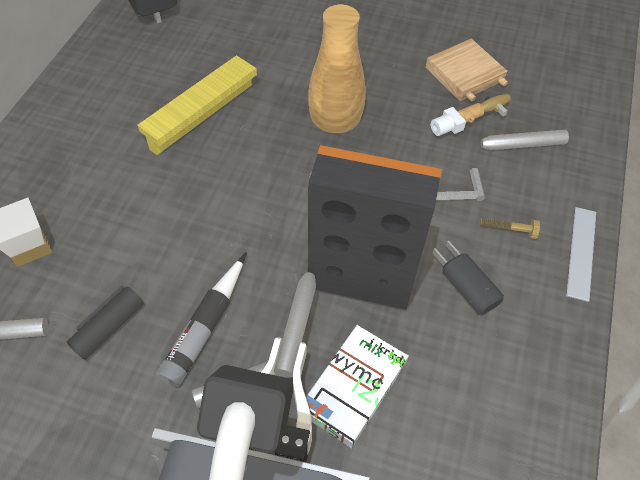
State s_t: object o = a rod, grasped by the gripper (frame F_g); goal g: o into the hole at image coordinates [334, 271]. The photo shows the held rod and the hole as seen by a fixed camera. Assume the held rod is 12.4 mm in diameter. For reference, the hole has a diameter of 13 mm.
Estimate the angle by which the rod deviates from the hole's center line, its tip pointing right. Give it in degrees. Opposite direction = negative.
-1

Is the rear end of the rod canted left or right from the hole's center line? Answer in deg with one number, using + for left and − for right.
-1

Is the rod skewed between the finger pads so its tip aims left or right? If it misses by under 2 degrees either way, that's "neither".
neither

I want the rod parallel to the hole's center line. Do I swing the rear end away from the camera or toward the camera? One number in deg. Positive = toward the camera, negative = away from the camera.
0

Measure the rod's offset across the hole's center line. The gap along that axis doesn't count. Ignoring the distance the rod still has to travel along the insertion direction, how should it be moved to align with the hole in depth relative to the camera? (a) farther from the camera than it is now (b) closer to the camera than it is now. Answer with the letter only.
b

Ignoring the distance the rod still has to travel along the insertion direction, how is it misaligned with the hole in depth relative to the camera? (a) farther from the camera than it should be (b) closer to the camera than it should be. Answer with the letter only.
a
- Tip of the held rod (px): (309, 275)
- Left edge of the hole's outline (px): (325, 268)
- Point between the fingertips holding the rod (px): (291, 343)
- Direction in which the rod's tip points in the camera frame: [0.22, -0.81, 0.54]
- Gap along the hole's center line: 4.2 mm
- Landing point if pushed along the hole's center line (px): (311, 270)
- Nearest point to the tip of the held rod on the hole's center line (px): (332, 276)
